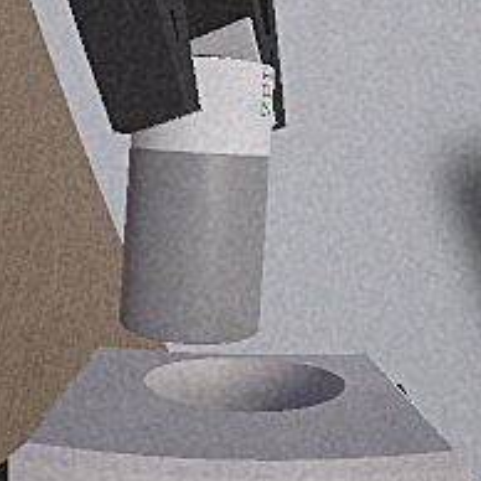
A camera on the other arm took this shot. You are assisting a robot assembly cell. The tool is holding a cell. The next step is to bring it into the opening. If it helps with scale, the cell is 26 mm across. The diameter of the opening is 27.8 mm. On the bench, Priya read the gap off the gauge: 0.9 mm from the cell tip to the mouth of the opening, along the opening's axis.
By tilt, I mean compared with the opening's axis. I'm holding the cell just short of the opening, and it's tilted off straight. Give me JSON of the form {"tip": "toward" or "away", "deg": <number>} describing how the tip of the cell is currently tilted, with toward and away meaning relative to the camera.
{"tip": "away", "deg": 3}
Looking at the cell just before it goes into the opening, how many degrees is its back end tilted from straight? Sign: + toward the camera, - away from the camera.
+3°
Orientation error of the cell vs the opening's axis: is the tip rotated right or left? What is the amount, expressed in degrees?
1 deg left
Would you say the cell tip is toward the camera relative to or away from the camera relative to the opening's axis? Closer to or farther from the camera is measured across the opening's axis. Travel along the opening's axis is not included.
Away
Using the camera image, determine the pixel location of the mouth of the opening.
x=245, y=381
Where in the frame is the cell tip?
x=188, y=326
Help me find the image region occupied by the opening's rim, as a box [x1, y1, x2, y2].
[145, 358, 345, 412]
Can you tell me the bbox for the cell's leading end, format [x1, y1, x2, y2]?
[118, 309, 258, 346]
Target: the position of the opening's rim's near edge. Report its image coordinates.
x=249, y=412
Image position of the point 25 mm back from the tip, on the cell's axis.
x=196, y=197
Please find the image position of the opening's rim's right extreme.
x=343, y=381
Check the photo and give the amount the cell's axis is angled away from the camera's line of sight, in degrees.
75
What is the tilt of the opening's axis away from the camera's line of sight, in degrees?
74
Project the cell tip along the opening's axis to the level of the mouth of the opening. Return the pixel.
x=188, y=330
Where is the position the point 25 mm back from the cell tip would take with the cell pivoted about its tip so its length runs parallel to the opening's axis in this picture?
x=194, y=196
